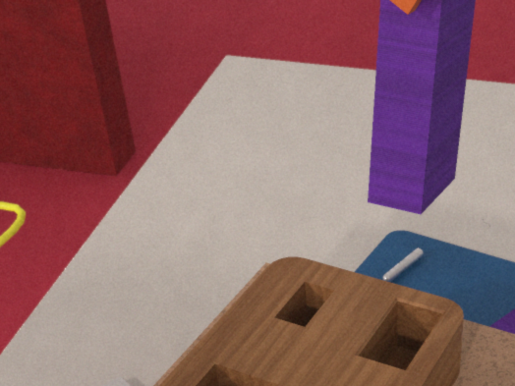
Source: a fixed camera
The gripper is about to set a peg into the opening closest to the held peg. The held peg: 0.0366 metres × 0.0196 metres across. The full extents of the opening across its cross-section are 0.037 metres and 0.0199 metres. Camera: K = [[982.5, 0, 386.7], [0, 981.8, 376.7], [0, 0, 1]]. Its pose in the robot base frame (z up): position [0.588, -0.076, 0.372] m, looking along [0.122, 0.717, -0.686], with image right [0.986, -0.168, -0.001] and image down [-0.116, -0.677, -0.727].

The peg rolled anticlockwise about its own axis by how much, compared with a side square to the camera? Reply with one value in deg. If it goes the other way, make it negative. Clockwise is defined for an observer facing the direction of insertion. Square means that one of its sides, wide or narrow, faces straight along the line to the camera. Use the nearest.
-18
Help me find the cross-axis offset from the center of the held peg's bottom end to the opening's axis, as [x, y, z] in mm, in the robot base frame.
[-4.6, -5.8, 0.0]
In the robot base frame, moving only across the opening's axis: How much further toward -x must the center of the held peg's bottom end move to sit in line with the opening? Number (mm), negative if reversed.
+4.6
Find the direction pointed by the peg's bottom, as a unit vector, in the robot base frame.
[-0.10, -0.16, -0.98]
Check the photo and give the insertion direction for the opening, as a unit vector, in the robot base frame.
[0.00, 0.00, -1.00]
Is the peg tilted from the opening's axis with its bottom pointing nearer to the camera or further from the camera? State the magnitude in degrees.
10° nearer
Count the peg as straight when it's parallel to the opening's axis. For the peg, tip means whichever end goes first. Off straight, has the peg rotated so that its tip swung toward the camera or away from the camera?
Toward the camera
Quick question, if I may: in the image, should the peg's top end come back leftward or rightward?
It should come back 4° leftward.
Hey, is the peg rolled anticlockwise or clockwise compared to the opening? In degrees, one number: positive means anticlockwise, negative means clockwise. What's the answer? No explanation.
+3
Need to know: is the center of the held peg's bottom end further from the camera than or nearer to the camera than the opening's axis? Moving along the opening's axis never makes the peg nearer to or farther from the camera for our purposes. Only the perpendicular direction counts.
Further
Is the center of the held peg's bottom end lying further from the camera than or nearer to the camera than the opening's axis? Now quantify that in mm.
6.6 mm further
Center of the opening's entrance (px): [401, 332]
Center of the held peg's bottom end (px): [412, 190]
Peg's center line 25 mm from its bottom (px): [418, 121]
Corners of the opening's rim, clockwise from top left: [397, 299], [442, 312], [405, 368], [358, 353]
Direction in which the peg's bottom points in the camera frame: [-0.07, 0.83, 0.55]
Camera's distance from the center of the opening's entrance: 38.8 cm
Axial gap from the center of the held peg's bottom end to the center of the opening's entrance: 61.3 mm
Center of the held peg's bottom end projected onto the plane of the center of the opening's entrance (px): [410, 321]
